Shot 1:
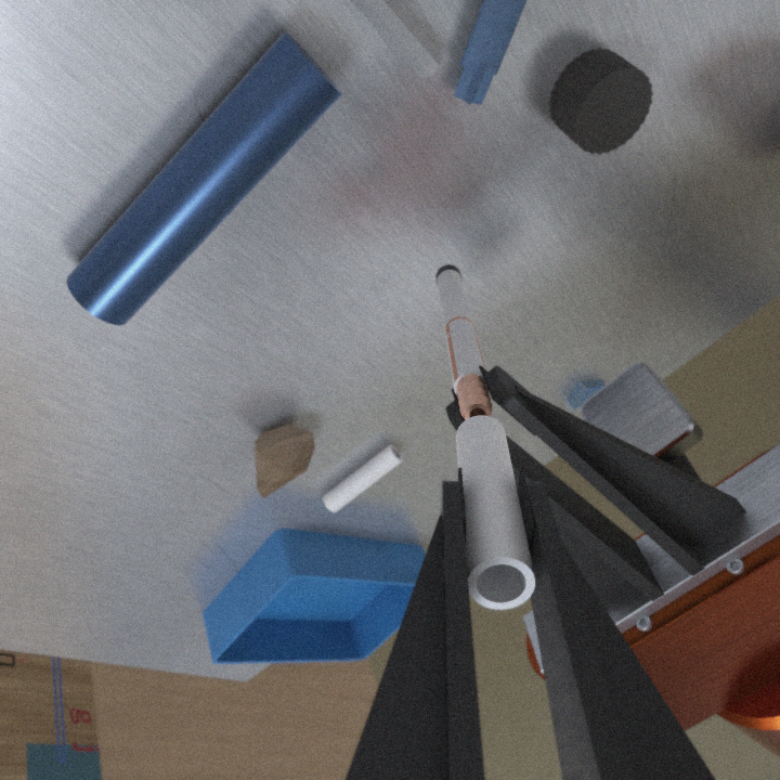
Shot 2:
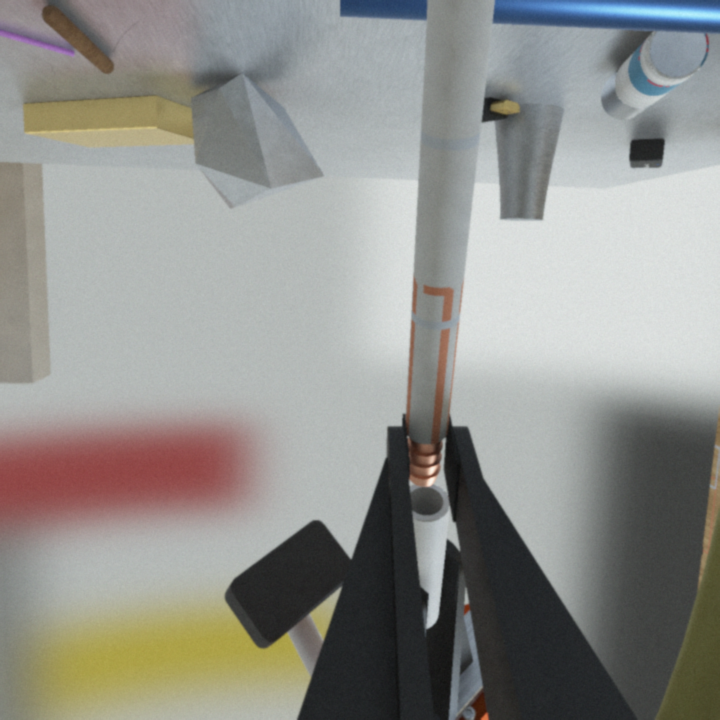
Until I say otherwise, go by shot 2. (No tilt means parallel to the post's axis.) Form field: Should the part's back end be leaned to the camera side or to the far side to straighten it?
The back end should be leaned 2.1° to the camera side.

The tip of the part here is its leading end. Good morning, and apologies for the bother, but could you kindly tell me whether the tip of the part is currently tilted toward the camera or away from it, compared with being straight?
Toward

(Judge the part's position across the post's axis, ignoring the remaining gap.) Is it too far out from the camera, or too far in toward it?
Too far in toward the camera, 1.0 mm.

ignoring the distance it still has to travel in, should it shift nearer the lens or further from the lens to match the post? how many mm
further from the lens, 1.0 mm

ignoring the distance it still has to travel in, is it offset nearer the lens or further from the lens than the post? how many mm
nearer the lens, 1.0 mm

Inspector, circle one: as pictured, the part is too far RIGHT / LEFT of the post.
Right
